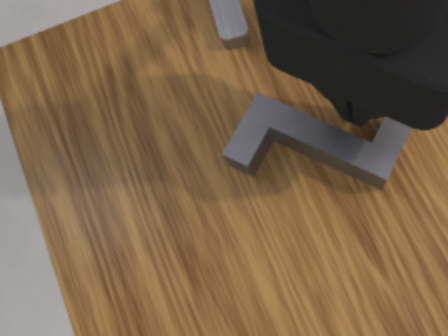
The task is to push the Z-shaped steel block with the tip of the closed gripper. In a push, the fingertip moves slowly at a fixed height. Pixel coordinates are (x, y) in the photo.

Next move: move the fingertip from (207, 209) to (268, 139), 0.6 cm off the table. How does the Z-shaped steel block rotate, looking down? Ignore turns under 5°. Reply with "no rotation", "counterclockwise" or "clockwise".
clockwise
